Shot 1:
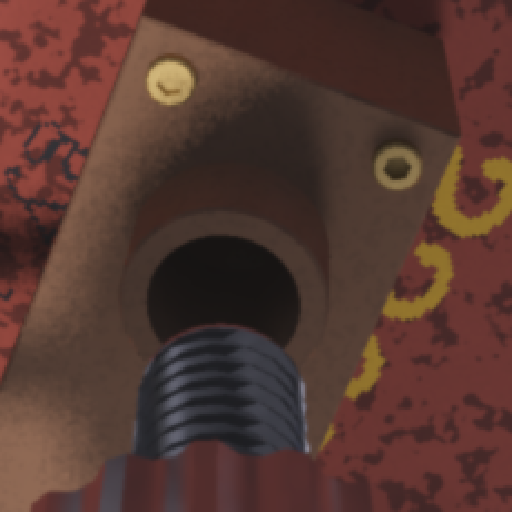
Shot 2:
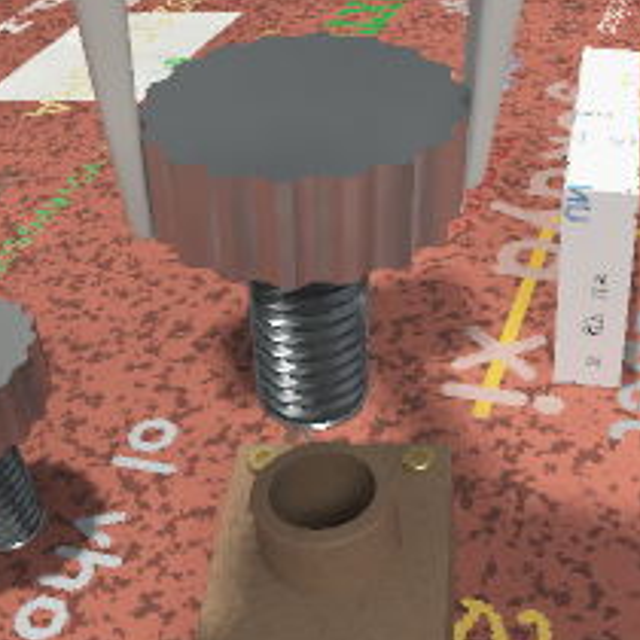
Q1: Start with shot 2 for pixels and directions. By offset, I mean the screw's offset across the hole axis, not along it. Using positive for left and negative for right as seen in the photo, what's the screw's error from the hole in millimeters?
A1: -0.8 mm
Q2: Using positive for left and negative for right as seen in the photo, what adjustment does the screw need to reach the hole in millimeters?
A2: +0.8 mm
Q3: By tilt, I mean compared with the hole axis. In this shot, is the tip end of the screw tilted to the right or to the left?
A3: It's tilted to the left.
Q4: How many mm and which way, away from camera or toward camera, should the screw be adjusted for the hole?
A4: 0.9 mm toward the camera.
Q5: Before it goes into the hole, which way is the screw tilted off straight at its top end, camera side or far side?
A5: Camera side
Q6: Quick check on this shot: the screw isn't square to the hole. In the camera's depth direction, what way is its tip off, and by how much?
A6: Away from the camera, 3°
